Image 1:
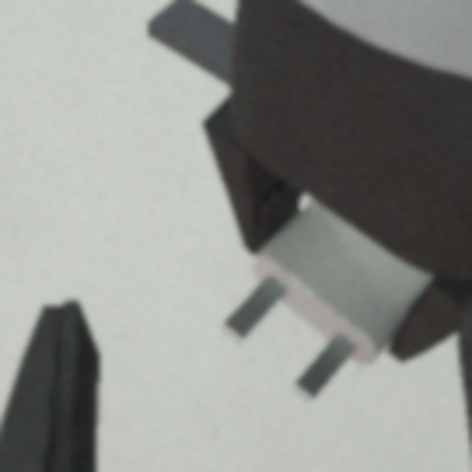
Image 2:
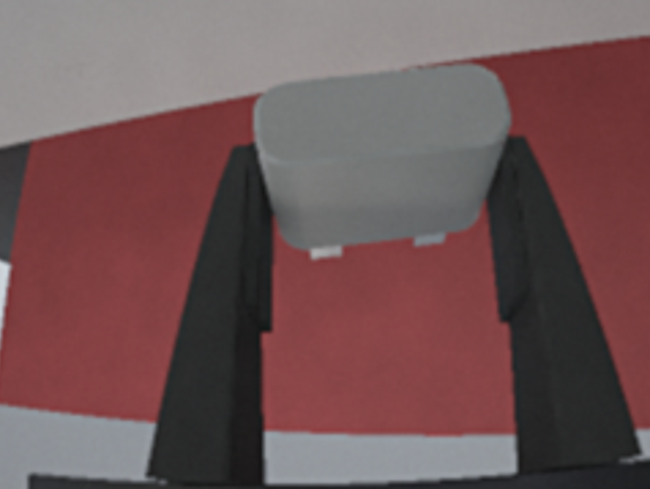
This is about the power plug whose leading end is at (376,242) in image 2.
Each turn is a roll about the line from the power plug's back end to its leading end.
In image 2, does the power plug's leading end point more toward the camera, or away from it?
away
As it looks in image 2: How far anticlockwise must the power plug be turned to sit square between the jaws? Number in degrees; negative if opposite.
-5.6
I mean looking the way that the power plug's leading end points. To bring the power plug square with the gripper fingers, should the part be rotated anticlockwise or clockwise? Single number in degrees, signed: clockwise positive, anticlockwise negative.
+5.6
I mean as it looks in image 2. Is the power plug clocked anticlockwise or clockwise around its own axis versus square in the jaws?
anticlockwise
